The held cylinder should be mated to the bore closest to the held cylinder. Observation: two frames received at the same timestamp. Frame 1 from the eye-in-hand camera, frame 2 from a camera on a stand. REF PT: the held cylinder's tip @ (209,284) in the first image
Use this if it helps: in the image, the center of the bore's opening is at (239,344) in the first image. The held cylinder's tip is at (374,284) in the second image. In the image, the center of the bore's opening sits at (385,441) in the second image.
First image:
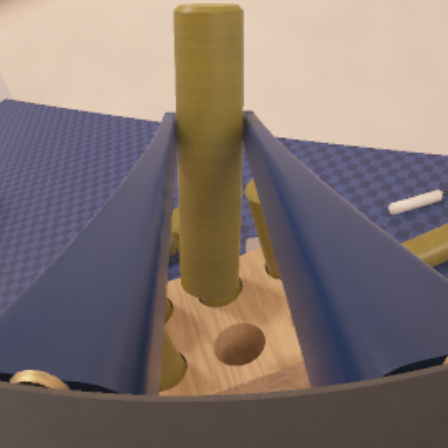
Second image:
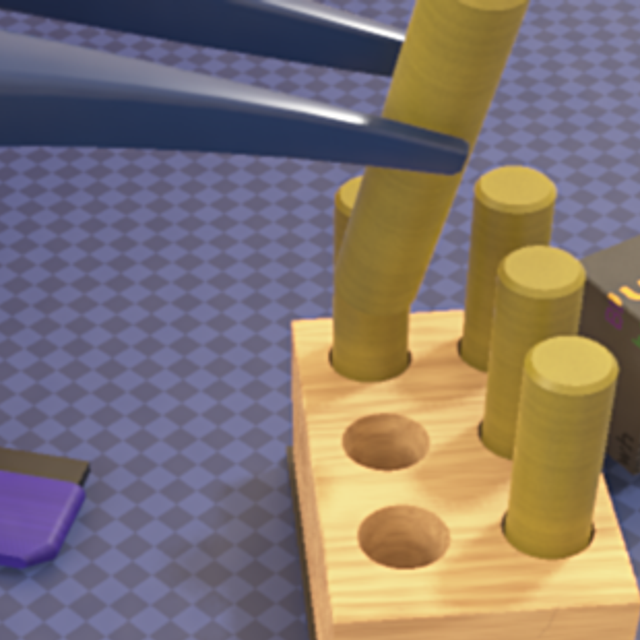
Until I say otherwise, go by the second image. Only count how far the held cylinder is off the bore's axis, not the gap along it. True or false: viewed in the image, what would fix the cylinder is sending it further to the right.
True
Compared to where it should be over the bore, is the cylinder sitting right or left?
left
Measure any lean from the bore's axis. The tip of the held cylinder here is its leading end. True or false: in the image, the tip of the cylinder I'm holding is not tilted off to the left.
False
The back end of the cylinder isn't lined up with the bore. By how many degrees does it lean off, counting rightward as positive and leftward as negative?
+11°
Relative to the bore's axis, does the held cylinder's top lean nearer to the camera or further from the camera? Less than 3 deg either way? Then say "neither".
Nearer
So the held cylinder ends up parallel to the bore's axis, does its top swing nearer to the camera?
No
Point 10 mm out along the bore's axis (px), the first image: (234,331)
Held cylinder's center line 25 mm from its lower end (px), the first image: (210,224)
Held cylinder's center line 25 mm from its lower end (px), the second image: (399,213)
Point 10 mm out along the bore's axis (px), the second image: (387,410)
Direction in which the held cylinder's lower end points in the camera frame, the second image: [-0.14, 0.43, 0.89]
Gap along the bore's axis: 47.1 mm
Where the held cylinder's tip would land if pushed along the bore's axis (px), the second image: (369,439)
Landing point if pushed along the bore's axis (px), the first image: (239,352)
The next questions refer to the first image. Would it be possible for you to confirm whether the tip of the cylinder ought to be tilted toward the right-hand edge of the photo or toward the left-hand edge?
It ought to be tilted toward the right-hand edge.
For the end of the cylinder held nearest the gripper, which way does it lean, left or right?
right
